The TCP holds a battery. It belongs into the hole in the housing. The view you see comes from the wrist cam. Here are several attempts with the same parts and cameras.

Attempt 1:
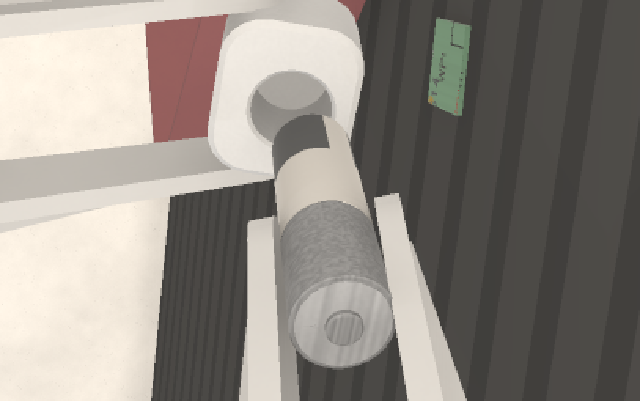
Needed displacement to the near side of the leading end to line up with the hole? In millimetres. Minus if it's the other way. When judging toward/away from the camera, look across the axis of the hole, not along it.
5

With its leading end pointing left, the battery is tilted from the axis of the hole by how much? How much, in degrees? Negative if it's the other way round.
4

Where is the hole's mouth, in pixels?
[291, 111]

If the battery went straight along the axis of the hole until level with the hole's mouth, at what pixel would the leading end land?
[310, 137]

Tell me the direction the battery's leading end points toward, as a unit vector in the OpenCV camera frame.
[-0.13, -0.30, 0.94]

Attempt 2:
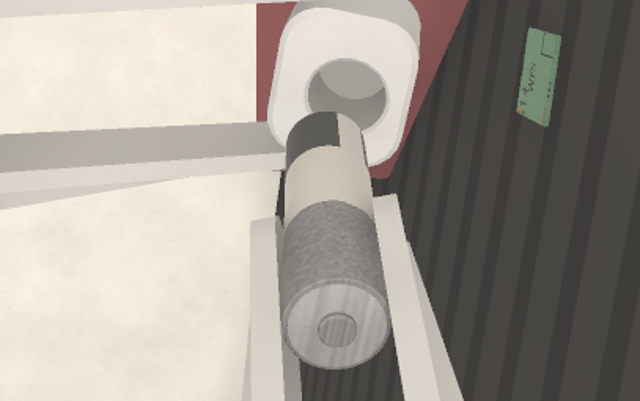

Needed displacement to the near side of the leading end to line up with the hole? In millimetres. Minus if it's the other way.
6

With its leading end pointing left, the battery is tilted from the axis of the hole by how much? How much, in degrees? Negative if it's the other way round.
8

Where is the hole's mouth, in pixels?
[346, 98]

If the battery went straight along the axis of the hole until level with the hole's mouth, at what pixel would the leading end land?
[331, 121]

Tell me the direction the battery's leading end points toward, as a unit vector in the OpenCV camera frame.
[-0.06, -0.32, 0.95]

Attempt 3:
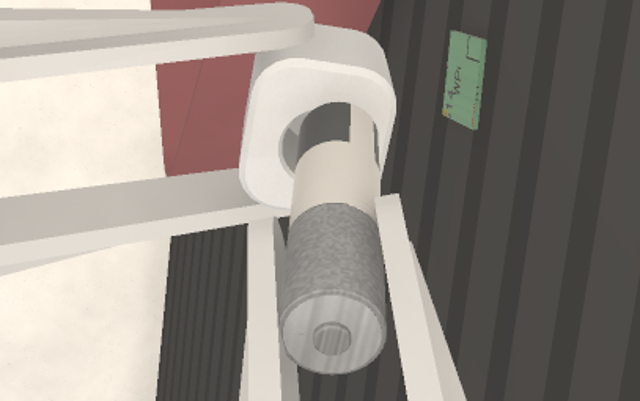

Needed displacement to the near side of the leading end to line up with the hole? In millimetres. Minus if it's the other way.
-3

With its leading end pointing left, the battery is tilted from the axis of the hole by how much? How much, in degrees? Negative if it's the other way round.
-4

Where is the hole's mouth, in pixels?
[323, 149]

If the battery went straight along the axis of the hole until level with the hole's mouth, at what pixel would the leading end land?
[338, 132]

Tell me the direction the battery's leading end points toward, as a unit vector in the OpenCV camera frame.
[0.00, -0.39, 0.92]
